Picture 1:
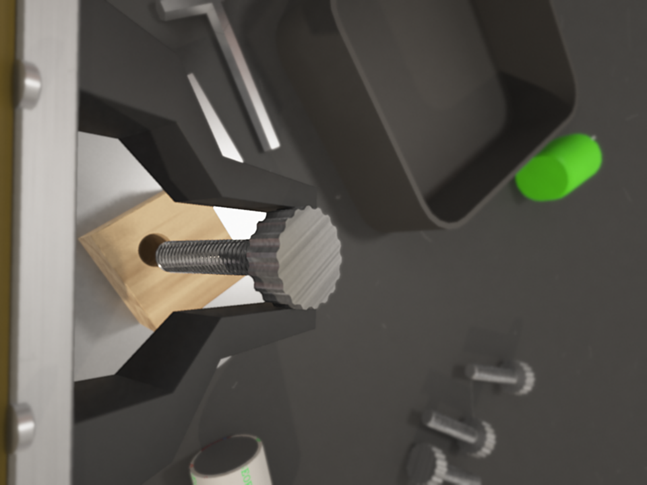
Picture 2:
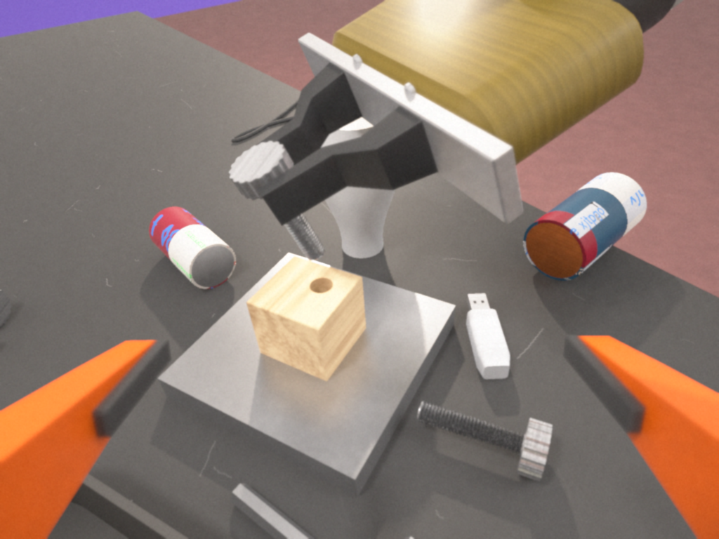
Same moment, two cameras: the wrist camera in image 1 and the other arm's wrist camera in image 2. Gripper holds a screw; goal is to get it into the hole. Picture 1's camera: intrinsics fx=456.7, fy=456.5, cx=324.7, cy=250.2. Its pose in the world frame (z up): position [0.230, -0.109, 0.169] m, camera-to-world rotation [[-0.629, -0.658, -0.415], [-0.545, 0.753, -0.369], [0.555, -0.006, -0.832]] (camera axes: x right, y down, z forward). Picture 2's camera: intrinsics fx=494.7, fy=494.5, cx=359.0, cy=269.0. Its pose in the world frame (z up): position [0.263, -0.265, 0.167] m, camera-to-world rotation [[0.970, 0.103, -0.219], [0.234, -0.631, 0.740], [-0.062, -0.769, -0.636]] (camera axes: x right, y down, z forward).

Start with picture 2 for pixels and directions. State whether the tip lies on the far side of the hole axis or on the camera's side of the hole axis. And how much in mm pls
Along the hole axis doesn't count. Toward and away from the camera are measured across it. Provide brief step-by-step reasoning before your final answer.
Picture 2: tip at (315, 253), hole at (321, 285)
Picture 1: tip at (169, 256), hole at (156, 250)
Let g be the gap along the axis, d the offset away from picture 2's camera, and s the offset to the right in picture 2
s ≈ -0.2 mm
In picture 2 it looks 12.1 mm out along the axis: 0.76 g + 0.65 d = 12.1
In picture 1 it looks 1.7 mm across the axis (down is positive): 0.94 d - 0.35 s = 1.7
Solving: g = 14.4 mm, d = 1.7 mm
Final answer: 1.7 mm to the far side

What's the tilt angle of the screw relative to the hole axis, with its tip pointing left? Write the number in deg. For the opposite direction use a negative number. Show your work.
Tip at (315, 253)
30 mm back along its center line: (278, 195)
If it were straight, that would be at (305, 182)
The difference has a component of 28.6 px left
At about 3.03 px/mm, that's 28.6 / 3.03 = 9.4 mm
Its rear end leans asin(9.4 / 30) = 18° that way, so its tip points right
Final answer: -18

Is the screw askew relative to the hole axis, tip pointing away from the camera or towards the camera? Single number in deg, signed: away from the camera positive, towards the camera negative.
6
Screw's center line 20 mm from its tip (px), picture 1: (224, 257)
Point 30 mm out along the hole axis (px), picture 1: (190, 249)
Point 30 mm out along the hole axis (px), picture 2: (311, 221)
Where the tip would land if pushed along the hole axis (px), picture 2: (320, 282)
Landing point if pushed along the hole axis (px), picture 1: (154, 256)
